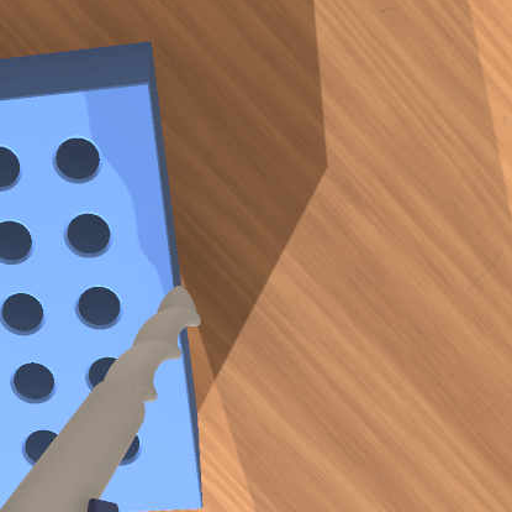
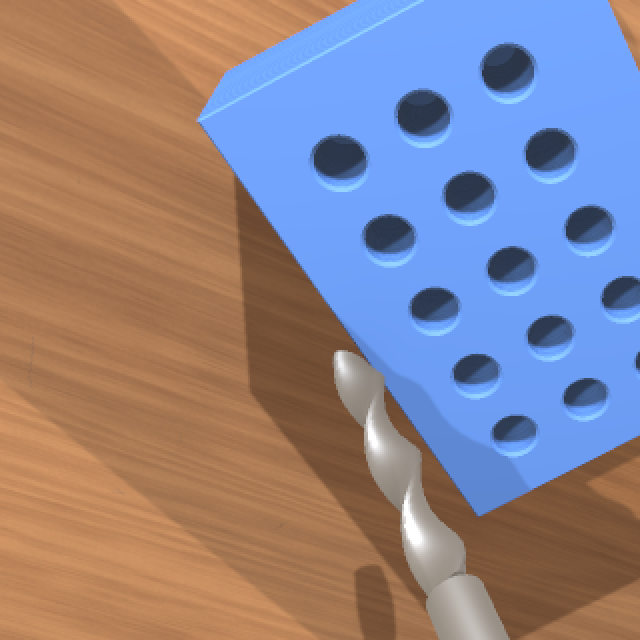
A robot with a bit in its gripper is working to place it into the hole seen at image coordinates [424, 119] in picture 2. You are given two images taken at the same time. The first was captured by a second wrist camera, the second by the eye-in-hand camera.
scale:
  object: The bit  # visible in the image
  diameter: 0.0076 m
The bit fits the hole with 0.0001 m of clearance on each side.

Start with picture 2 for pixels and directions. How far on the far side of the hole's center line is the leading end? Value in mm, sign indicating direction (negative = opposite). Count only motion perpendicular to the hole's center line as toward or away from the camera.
40
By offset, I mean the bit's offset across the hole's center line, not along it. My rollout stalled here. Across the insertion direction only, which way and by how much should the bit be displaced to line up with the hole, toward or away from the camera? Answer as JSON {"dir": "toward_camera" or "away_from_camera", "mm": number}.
{"dir": "toward_camera", "mm": 40}
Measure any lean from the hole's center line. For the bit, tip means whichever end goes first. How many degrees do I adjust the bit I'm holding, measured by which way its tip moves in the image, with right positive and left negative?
15°
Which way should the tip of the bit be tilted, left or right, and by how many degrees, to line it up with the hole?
Right, 15 degrees
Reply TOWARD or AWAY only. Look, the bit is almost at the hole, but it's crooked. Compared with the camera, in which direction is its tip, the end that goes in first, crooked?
TOWARD
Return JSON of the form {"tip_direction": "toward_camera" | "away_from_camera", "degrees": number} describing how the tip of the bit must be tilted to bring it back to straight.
{"tip_direction": "away_from_camera", "degrees": 7}
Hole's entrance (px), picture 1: (44, 449)
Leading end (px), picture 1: (185, 305)
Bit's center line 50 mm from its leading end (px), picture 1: (120, 402)
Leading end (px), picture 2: (352, 363)
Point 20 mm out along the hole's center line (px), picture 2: (429, 159)
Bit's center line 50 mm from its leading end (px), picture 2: (449, 584)
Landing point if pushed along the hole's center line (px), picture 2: (352, 356)
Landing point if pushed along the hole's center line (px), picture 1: (184, 299)
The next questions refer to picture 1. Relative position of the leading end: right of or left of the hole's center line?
Right
